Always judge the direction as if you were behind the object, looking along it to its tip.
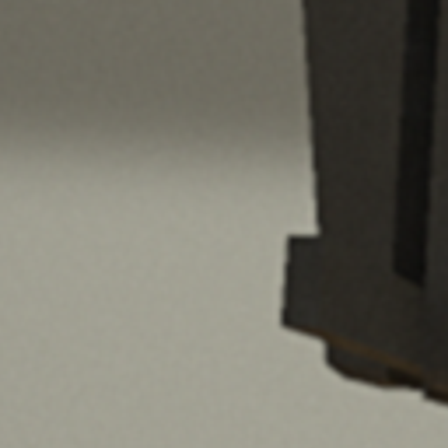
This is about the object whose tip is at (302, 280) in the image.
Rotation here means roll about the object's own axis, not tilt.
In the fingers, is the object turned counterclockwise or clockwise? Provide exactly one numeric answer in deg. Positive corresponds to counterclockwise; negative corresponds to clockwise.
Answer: -2
